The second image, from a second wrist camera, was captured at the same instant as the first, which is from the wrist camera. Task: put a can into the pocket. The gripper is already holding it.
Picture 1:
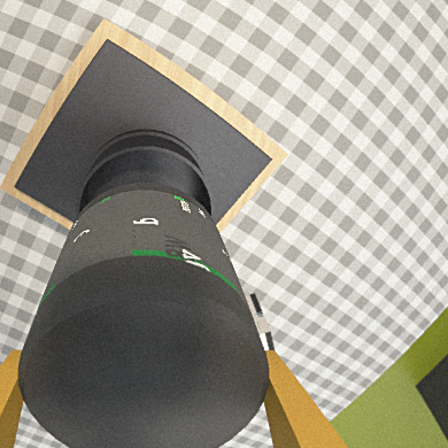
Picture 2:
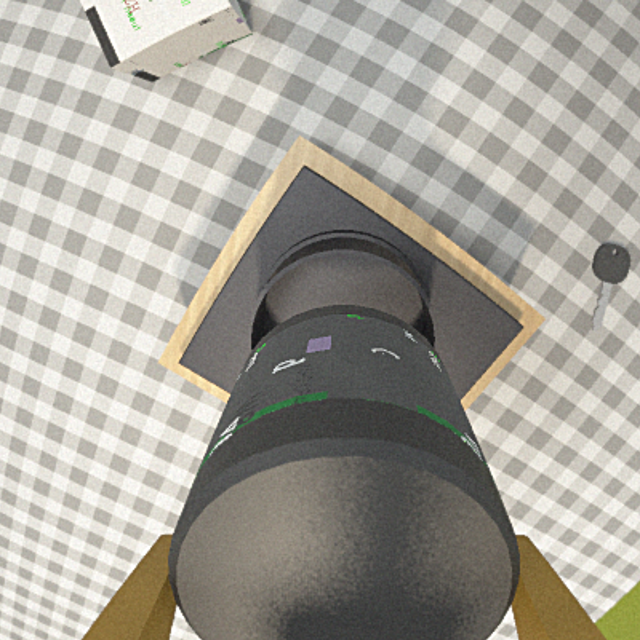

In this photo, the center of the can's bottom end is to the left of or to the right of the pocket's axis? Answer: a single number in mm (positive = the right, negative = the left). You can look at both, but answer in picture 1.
-0.6
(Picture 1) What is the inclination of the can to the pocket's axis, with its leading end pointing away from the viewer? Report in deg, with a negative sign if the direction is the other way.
0
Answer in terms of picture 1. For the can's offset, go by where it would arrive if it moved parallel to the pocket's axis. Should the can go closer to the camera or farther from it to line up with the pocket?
Farther
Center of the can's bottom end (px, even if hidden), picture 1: (144, 256)
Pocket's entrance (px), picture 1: (145, 214)
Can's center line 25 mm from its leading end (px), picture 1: (144, 288)
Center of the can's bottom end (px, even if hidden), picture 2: (344, 407)
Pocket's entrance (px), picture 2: (342, 345)
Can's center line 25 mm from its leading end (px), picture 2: (344, 450)
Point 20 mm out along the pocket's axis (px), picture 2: (342, 363)
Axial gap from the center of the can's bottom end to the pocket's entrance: 51.6 mm
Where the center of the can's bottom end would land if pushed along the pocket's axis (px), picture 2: (344, 349)
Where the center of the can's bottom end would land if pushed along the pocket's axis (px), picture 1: (144, 211)
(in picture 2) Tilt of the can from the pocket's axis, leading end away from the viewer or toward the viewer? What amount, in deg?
0°
